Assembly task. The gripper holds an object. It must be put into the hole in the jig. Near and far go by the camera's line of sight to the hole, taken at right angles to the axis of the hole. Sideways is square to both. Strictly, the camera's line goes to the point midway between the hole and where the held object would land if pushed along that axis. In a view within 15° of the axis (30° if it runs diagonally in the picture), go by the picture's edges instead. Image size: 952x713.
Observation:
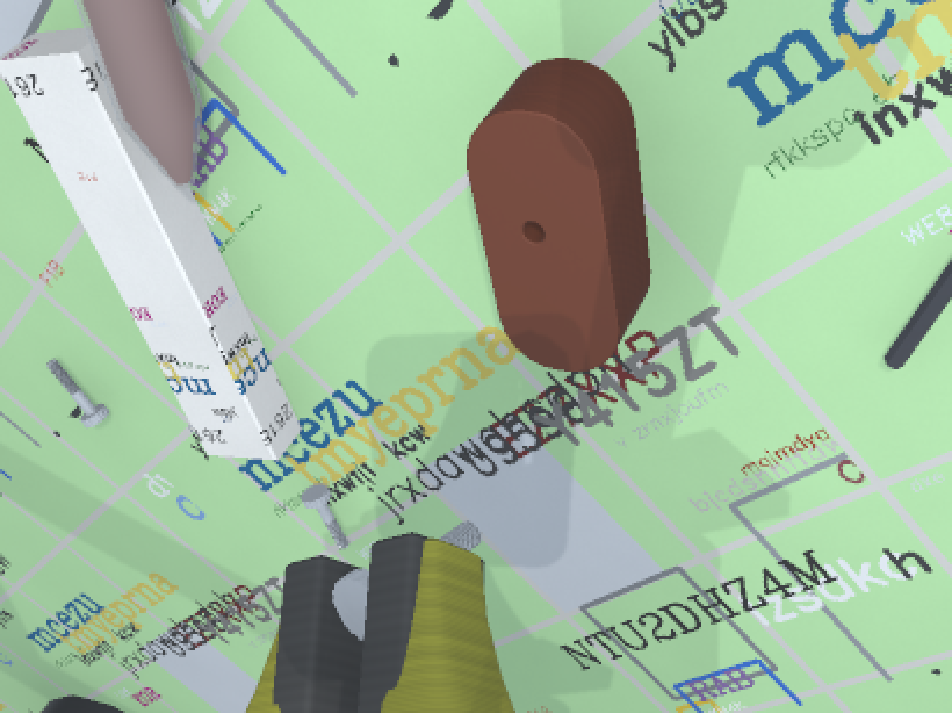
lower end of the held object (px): (471, 532)
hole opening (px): (533, 233)
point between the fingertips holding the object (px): (383, 561)
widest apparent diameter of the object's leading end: 28 px
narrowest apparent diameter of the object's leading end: 19 px
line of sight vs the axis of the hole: 39 degrees
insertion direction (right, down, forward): [0.37, -0.73, 0.58]
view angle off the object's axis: 48 degrees
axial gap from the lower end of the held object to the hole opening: 82 mm
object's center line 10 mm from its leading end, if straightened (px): (432, 599)
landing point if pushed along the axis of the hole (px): (696, 151)
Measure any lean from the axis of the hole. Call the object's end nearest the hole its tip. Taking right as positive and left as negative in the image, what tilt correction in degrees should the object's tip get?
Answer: -18°
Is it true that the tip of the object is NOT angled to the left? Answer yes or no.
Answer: yes
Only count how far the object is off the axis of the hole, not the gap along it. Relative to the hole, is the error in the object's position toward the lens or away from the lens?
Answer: Toward the lens
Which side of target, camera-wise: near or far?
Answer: Near.
